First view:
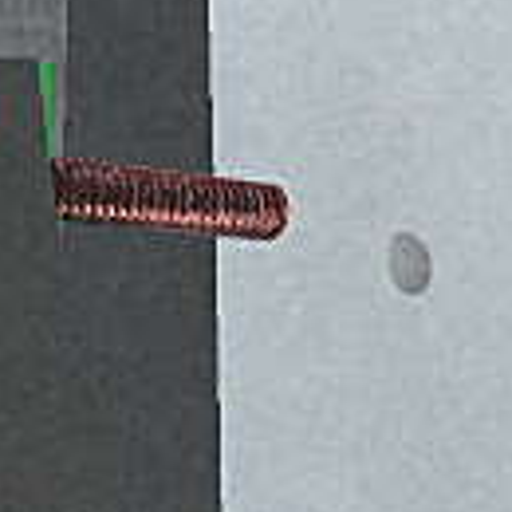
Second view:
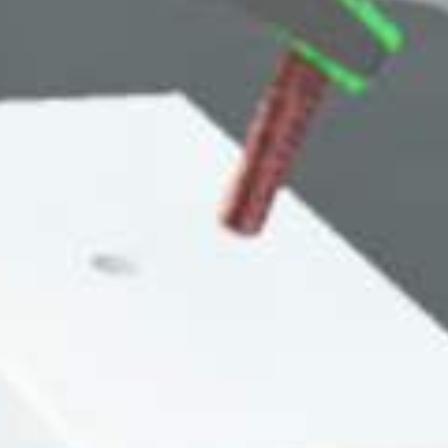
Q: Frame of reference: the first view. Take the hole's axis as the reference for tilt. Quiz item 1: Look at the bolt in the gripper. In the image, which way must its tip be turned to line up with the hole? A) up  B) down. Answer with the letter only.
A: A
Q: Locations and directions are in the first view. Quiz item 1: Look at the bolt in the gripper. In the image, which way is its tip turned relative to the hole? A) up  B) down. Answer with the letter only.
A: B
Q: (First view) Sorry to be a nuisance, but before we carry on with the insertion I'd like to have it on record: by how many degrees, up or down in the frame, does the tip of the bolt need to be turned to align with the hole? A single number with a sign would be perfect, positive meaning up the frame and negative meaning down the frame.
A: +13°
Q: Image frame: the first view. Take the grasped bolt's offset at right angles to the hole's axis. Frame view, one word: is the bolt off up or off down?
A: up
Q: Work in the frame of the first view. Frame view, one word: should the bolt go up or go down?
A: down
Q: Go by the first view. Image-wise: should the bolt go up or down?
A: Down
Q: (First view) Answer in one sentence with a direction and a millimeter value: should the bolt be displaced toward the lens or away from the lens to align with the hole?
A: It should be displaced 11.1 mm toward the lens.
